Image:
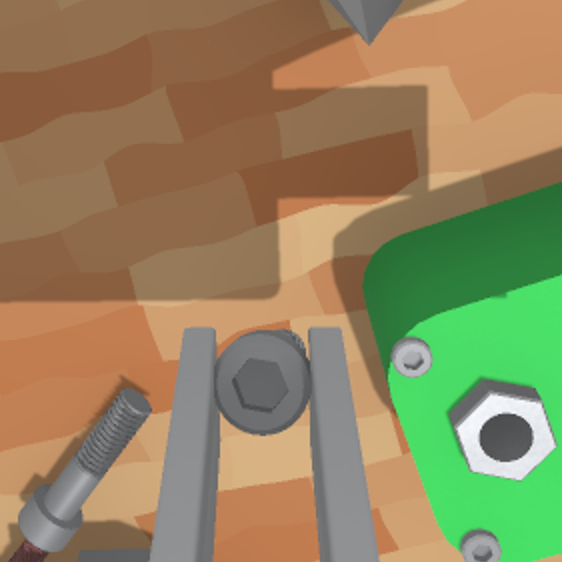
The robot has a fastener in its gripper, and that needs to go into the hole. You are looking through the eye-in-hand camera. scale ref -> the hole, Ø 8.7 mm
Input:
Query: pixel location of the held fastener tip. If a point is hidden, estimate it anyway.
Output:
(282, 353)
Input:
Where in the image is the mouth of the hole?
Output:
(506, 437)
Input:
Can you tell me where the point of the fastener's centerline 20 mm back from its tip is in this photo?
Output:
(272, 367)
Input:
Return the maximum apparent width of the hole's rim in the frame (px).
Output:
55
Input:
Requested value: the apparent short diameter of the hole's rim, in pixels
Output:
48
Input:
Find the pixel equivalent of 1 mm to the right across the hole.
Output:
6.3
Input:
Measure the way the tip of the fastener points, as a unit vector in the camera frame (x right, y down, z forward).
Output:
[0.18, 0.12, 0.98]
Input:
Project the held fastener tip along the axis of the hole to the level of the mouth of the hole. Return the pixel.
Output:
(282, 349)
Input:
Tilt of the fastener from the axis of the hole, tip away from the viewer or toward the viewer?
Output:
away
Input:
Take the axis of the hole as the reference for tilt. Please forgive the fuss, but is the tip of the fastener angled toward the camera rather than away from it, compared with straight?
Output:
No
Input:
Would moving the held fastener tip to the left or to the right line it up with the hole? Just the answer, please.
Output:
right
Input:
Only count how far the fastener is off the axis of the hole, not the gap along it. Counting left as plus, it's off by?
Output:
30.9 mm
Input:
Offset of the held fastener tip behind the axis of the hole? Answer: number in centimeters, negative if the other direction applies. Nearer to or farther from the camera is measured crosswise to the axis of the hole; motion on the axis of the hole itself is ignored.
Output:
-2.41
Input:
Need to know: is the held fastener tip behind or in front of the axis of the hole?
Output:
in front
